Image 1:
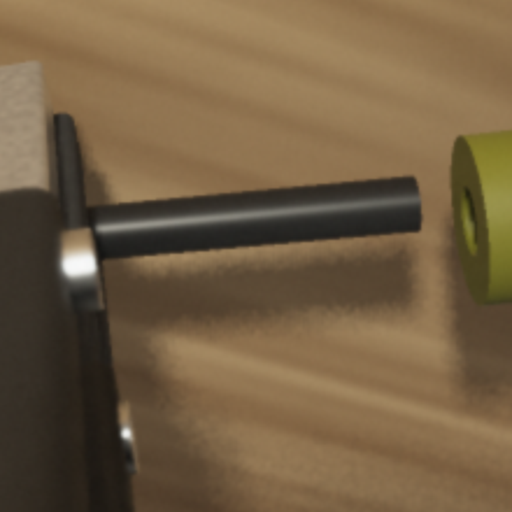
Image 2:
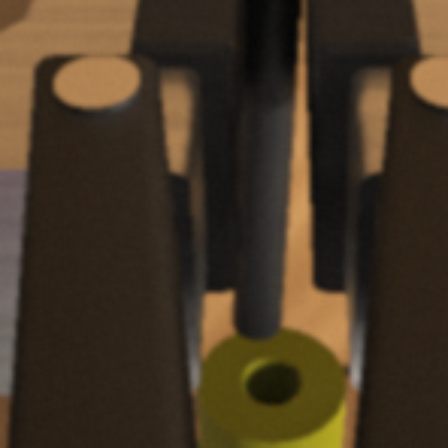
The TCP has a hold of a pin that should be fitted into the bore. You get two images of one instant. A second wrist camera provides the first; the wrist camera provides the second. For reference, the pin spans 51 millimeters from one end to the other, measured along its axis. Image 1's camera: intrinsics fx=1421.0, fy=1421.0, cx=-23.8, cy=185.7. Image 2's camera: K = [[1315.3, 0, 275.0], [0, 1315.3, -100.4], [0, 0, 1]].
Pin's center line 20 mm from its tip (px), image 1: (160, 227)
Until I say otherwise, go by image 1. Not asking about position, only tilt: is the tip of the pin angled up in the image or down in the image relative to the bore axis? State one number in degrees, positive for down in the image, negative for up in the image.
1
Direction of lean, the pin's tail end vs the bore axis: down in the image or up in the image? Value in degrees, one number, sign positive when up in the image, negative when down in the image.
1
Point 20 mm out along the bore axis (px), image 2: (278, 201)
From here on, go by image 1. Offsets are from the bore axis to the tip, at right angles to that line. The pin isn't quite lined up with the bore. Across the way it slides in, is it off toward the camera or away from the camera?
away
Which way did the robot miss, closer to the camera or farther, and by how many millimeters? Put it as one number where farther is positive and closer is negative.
+4 mm
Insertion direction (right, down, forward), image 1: [0.98, -0.11, -0.14]
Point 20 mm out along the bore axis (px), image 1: (202, 247)
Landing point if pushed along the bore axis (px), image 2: (256, 347)
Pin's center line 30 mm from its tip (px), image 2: (272, 36)
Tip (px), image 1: (416, 203)
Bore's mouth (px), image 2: (272, 381)
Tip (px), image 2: (256, 321)
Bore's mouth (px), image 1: (469, 220)
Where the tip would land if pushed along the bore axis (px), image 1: (457, 199)
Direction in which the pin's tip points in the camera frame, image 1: [0.99, -0.10, -0.13]
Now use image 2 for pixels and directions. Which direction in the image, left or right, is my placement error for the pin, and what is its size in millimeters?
Left, 1 mm
